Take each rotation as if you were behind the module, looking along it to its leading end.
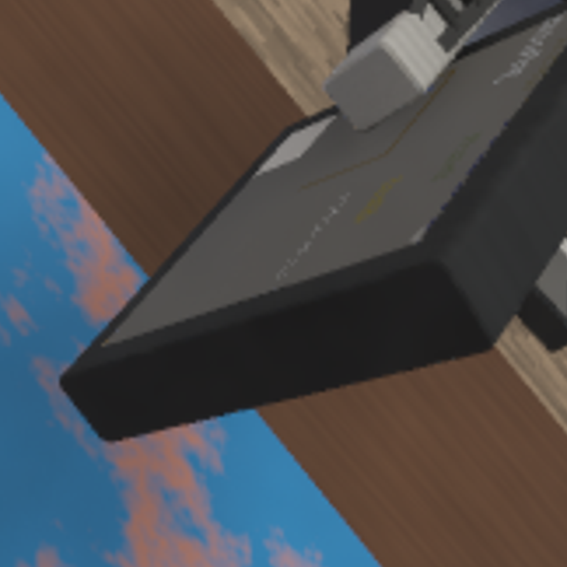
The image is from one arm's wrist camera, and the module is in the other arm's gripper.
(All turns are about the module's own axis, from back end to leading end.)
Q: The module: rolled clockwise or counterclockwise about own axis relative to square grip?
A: Counterclockwise
